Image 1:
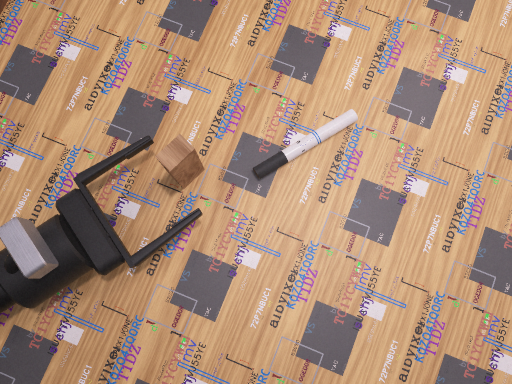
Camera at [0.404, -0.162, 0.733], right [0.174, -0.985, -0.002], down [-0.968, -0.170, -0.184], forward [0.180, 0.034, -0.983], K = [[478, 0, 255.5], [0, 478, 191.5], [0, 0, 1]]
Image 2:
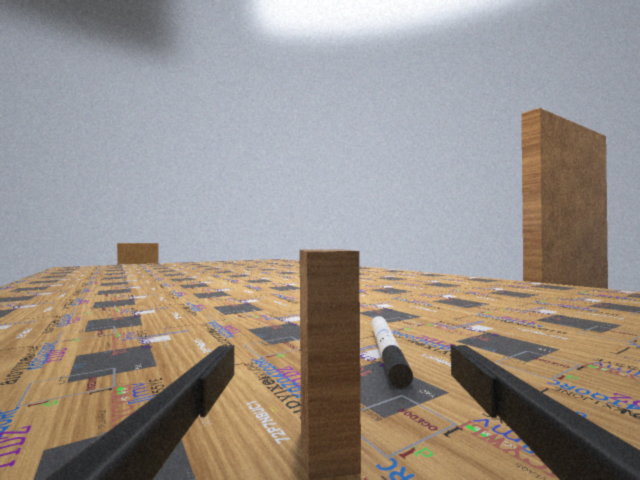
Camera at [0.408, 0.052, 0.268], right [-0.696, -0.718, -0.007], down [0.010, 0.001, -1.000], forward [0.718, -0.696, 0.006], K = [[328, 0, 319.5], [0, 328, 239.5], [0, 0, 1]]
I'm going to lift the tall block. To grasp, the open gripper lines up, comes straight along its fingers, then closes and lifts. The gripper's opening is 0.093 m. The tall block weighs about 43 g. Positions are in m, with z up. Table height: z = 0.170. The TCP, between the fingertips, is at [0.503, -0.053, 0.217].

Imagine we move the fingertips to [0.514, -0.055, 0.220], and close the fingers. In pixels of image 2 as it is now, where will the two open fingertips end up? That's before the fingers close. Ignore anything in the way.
[227, 346] and [429, 345]

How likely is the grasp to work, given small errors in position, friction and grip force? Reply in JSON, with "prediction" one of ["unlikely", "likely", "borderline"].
{"prediction": "likely"}
